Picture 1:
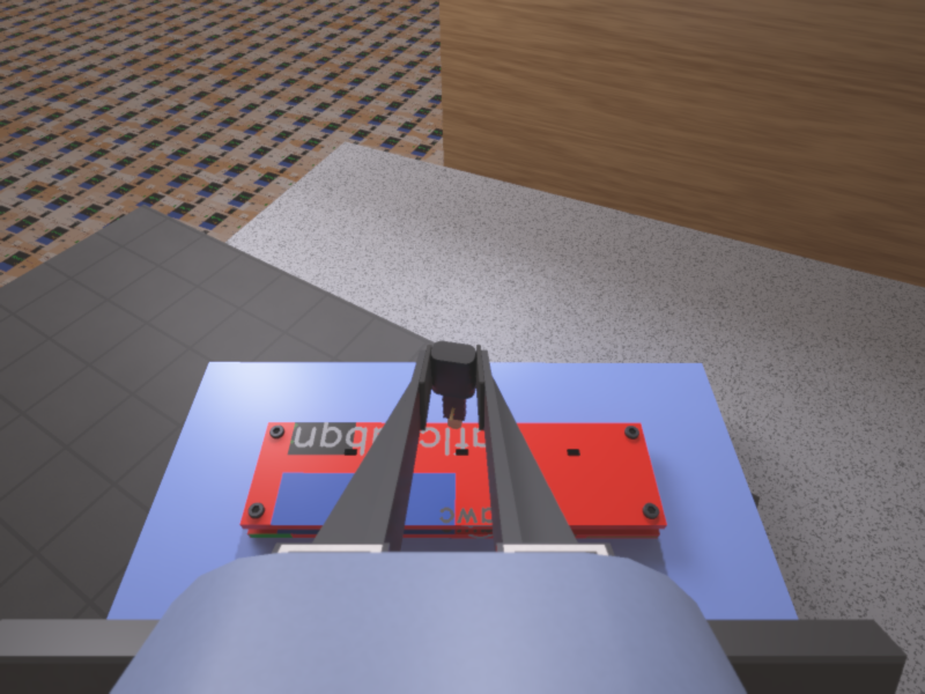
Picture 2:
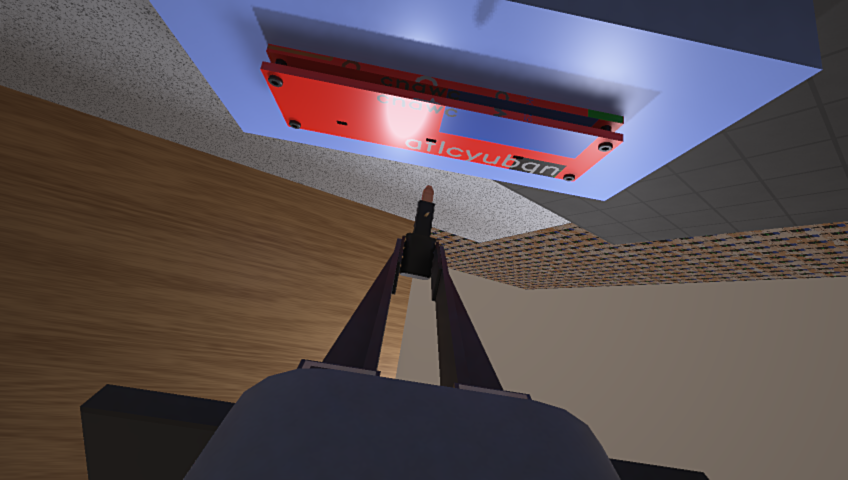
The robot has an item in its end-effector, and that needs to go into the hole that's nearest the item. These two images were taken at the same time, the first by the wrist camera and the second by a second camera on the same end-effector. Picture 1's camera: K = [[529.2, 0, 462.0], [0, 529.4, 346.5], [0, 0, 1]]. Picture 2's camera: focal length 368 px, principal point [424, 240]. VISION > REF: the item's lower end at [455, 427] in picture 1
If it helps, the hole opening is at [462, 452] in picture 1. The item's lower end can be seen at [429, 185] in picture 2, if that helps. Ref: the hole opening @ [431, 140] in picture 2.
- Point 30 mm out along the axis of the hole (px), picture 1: [462, 414]
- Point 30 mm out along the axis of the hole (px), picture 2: [422, 191]
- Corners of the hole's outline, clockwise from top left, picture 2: [426, 137], [436, 139], [435, 143], [425, 141]
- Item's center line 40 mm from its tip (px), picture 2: [417, 261]
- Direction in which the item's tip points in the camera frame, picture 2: [0.15, -0.95, 0.28]
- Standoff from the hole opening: 2.82 cm
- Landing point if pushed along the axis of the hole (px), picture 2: [437, 136]
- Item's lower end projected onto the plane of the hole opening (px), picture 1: [455, 462]
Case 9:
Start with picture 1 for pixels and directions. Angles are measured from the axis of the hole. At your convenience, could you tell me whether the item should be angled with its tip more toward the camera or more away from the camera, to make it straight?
Toward
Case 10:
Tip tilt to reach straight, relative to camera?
2° toward the camera.
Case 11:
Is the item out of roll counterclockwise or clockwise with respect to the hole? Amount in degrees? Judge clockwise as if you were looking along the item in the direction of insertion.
Clockwise, 10 deg
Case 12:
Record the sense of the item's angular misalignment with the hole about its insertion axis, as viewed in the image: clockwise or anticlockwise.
clockwise
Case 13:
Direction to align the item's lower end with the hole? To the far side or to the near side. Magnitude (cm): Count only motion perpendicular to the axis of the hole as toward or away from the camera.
Far side, 0.51 cm
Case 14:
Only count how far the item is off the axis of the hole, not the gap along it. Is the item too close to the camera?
Yes.
